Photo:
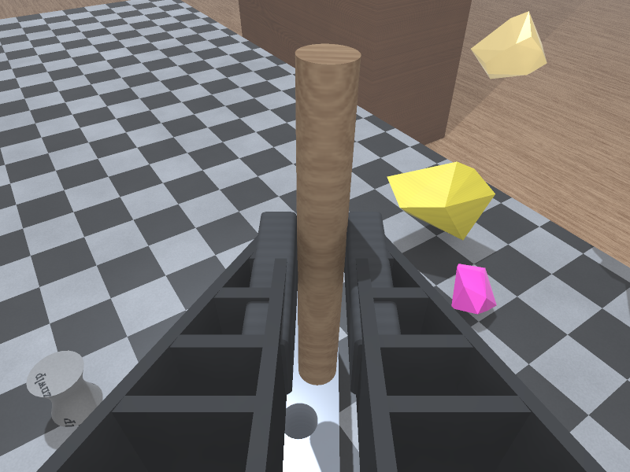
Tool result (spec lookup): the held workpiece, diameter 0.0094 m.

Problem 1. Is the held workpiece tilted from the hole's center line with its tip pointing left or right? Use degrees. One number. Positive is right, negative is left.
-2
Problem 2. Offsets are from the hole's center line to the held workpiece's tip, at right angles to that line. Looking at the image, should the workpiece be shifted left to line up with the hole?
Yes
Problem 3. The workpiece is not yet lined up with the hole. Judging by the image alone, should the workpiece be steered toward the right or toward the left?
Toward the left
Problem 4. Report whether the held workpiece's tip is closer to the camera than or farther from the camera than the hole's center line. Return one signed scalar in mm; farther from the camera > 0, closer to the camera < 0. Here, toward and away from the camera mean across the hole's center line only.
3.0
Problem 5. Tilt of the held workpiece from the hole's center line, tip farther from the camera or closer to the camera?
closer
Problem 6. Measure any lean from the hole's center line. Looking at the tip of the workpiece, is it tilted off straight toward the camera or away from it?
Toward
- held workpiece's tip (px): [317, 368]
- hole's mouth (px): [299, 420]
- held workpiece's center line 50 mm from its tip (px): [323, 201]
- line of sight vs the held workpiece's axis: 35 degrees
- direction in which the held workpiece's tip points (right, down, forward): [-0.03, 0.77, 0.63]
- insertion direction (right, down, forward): [0.00, 0.75, 0.66]
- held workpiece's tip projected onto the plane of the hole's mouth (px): [317, 409]
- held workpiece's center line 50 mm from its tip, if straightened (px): [315, 208]
